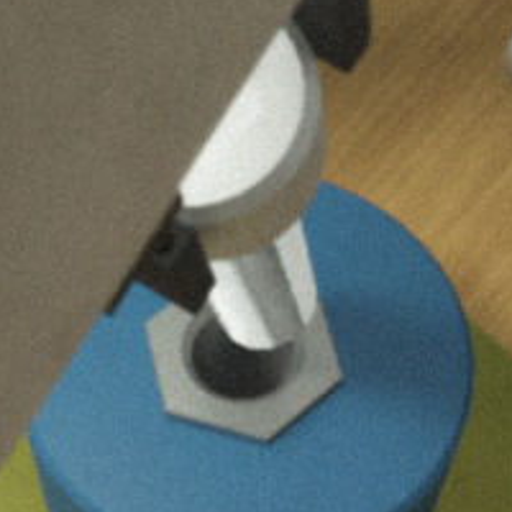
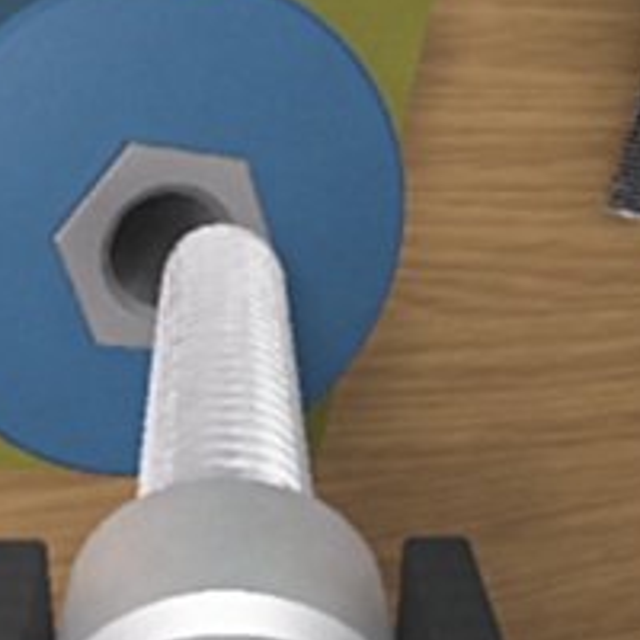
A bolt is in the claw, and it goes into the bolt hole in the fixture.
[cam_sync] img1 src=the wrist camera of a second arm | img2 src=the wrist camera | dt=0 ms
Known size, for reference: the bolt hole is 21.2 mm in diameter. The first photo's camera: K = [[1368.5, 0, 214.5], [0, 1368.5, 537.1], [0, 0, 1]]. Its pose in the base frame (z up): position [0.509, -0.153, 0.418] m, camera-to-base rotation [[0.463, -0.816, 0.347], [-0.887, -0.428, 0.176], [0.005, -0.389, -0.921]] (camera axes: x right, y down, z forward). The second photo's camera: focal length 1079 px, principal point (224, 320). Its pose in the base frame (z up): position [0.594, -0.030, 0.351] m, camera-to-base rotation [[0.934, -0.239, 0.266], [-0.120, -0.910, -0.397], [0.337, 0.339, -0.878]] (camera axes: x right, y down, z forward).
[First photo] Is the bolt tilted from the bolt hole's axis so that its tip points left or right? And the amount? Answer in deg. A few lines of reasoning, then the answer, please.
Tip at (265, 300)
50 mm back along its center line: (237, 221)
If it were straight, that would be at (277, 128)
The difference has a component of 34.5 px left
At about 6.29 px/mm, that's 34.5 / 6.29 = 5.5 mm
Its rear end leans asin(5.5 / 50) = 6° that way, so its tip points right
Answer: 6 degrees right
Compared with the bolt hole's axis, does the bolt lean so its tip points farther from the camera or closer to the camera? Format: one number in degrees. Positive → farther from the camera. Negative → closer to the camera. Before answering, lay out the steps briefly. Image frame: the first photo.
If it were straight, the bolt would be seen about 33° from end-on
It's seen about 15° from end-on
Its rear end leans 33 - 15 = 18° closer to the camera, so its tip points farther from the camera
Answer: 18
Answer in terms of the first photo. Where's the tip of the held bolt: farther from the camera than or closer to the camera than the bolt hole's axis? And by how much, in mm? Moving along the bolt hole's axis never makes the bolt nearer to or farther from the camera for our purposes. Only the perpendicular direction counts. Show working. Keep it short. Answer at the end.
The first photo: tip at (265, 300), bolt hole at (243, 348)
The second photo: tip at (223, 279), bolt hole at (171, 254)
Let g be the gap along the axis, d the offset away from the first photo's camera, and s the offset to the right in the first photo
s ≈ 3.8 mm
In the first photo it looks 9.5 mm out along the axis: 0.51 g + 0.86 d - 0.01 s = 9.5
In the second photo it looks -3.1 mm across the axis (down is positive): -0.98 d + 0.19 s = -3.1
Solving: g = 12.1 mm, d = 3.9 mm
Answer: 3.9 mm farther
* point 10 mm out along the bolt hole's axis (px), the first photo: (244, 322)
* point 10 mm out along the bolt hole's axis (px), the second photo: (188, 271)
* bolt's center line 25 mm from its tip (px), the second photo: (223, 346)
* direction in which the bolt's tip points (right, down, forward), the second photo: [0.00, -0.43, 0.90]
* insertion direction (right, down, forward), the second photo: [-0.34, -0.34, 0.88]
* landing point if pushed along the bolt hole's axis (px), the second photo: (199, 257)
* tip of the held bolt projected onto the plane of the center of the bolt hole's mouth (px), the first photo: (263, 333)
